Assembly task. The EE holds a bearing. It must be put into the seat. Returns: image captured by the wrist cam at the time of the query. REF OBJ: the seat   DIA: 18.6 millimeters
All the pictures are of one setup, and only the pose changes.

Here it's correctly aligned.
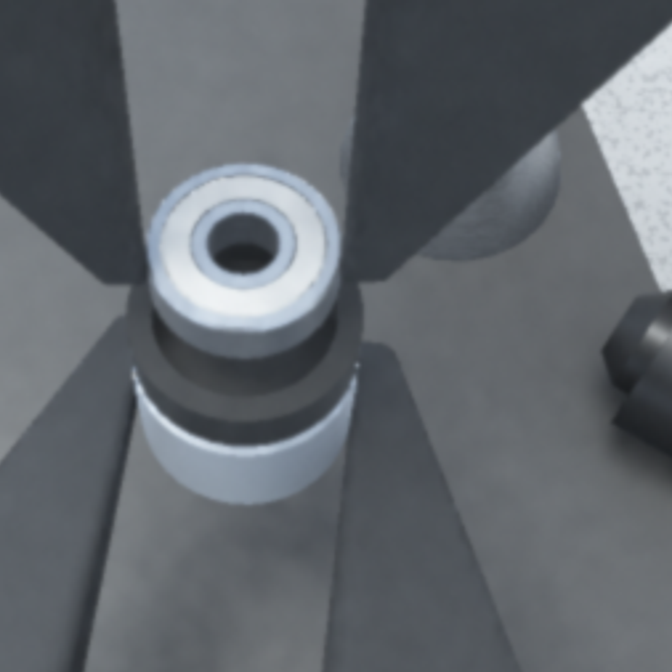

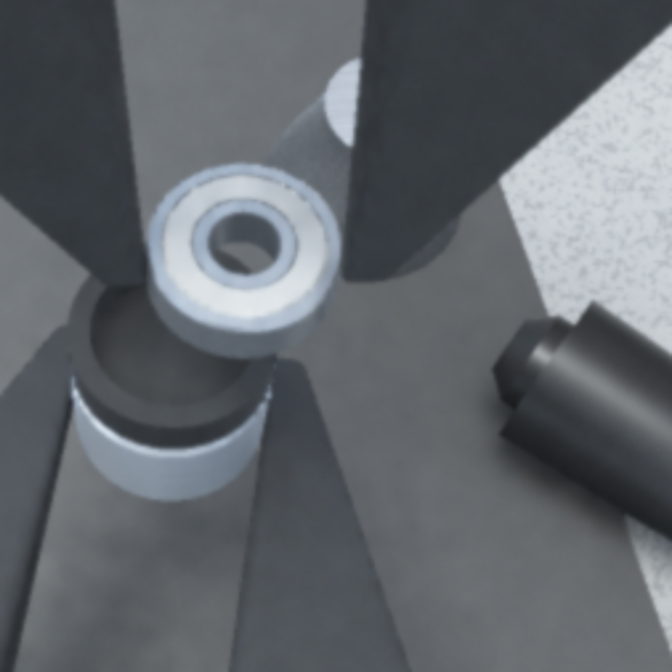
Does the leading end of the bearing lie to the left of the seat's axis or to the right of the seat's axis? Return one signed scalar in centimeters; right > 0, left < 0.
0.6
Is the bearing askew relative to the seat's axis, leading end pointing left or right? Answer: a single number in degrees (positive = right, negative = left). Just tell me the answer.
0.0
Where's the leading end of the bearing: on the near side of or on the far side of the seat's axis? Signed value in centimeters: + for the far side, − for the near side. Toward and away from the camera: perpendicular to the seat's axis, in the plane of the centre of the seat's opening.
-0.6
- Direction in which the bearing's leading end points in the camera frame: [0.00, 0.48, 0.88]
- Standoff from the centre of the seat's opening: 2.3 cm

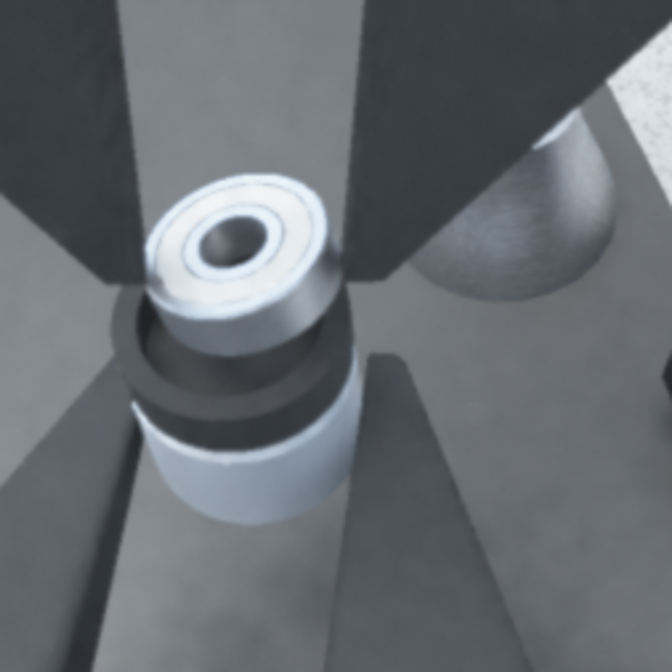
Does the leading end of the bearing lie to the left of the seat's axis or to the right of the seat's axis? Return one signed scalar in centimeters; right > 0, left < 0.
0.3
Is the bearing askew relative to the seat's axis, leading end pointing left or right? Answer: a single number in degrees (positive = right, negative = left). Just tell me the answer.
7.4
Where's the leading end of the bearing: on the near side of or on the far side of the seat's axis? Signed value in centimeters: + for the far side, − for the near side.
-0.1
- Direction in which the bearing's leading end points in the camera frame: [0.33, 0.64, 0.69]
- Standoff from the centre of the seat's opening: 0.5 cm

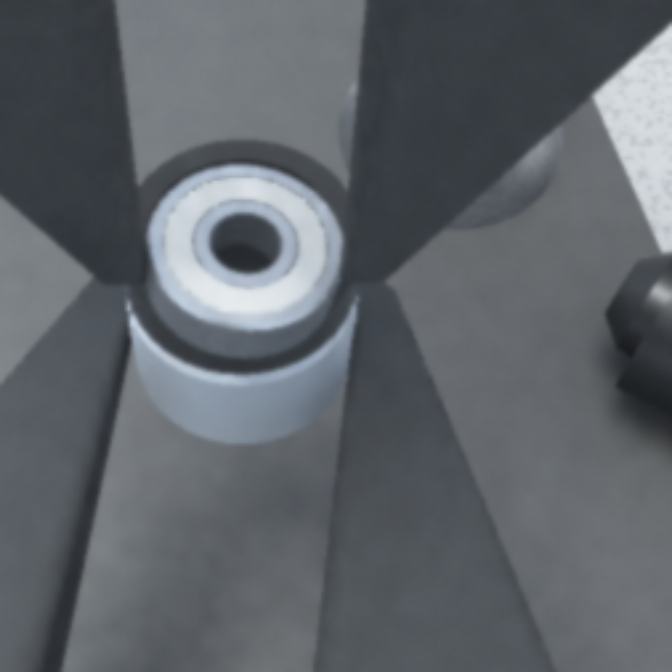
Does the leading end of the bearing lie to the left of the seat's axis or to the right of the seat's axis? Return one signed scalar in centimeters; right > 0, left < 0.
0.0
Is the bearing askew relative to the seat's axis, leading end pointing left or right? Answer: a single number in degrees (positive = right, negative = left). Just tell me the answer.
-6.0
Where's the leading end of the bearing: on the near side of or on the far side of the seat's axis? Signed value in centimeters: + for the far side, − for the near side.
-0.5
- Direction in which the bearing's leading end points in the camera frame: [-0.04, 0.51, 0.86]
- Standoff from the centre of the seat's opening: 0.1 cm

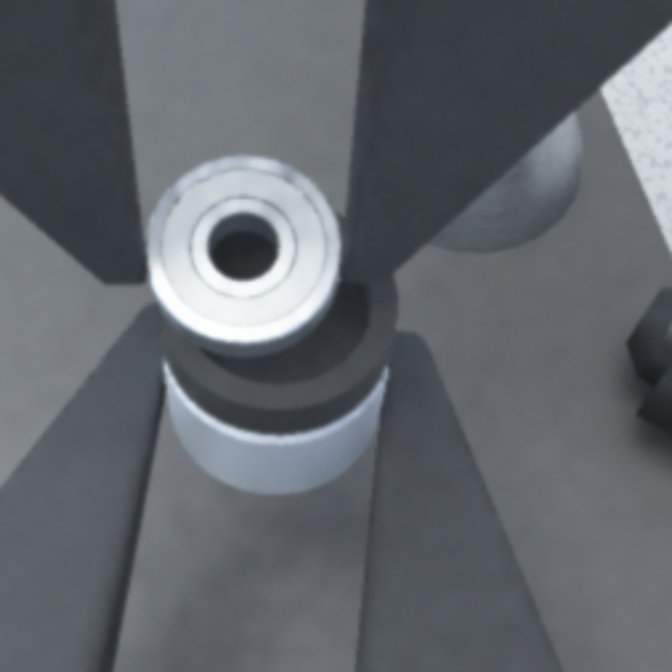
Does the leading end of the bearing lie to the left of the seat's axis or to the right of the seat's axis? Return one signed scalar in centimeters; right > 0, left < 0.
-0.3
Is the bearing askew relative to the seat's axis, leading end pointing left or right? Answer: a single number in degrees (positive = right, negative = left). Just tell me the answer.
0.1
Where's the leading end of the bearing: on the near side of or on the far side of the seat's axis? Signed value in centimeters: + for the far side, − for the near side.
0.0
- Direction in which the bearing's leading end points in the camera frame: [0.08, 0.27, 0.96]
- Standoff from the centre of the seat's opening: 0.6 cm

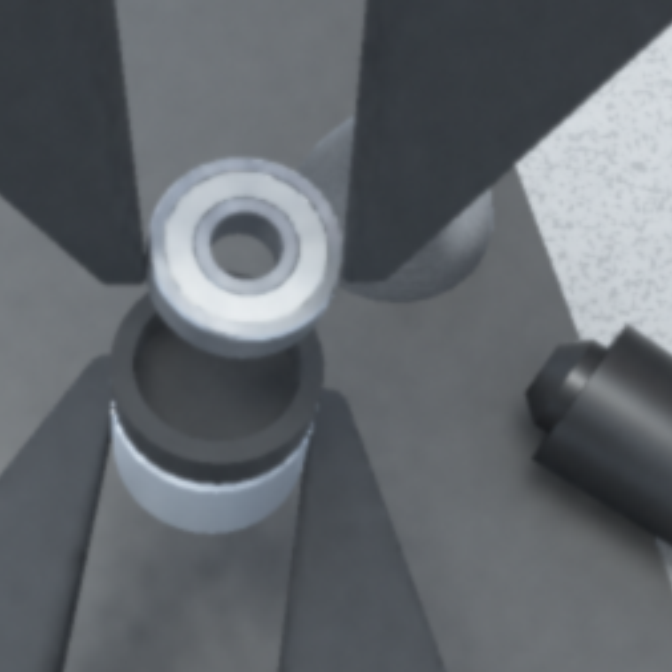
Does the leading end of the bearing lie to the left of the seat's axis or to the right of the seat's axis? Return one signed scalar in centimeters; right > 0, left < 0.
0.1
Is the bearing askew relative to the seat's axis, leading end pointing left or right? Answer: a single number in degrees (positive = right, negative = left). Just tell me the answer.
-3.9
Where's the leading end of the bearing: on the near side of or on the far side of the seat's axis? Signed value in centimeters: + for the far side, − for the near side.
-0.1
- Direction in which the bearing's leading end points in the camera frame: [-0.05, 0.34, 0.94]
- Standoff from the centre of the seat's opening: 2.3 cm

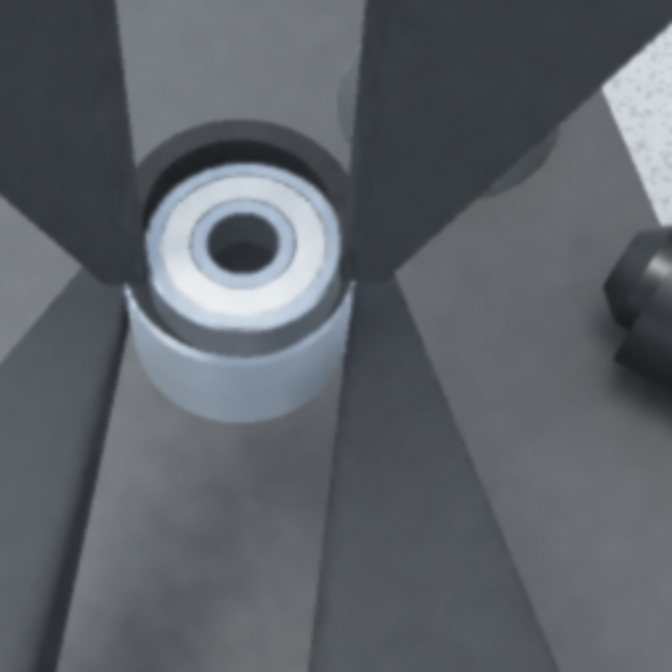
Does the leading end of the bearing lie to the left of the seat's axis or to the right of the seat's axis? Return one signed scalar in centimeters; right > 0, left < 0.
0.1
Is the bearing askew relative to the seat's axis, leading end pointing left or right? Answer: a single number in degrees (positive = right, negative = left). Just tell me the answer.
1.0
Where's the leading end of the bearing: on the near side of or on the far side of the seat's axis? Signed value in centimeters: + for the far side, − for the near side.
-0.6
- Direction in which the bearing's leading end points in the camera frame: [0.08, 0.49, 0.87]
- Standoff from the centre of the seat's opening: 0.0 cm

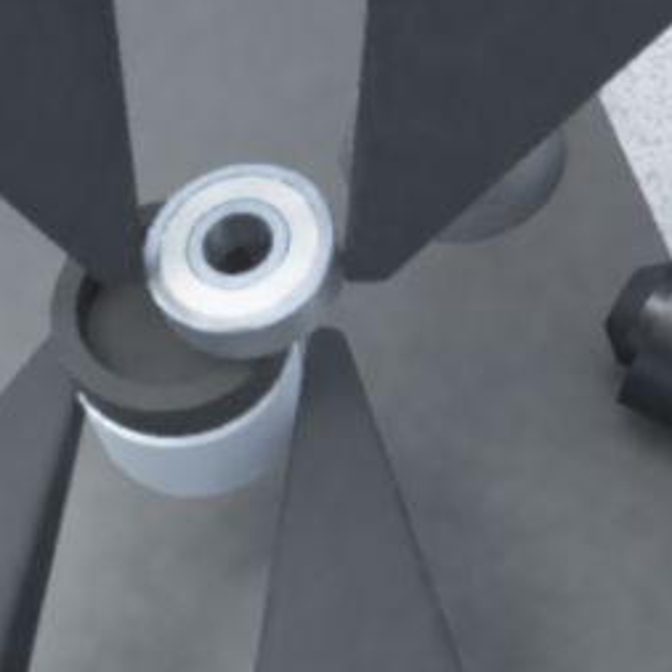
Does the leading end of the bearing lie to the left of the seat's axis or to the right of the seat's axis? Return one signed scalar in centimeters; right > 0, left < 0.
0.8
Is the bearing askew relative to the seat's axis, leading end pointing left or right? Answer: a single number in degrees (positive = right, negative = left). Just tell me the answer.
6.7
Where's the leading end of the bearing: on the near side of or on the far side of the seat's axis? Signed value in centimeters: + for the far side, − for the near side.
-0.2
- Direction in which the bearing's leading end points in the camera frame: [0.28, 0.48, 0.83]
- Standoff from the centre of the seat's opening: 0.4 cm
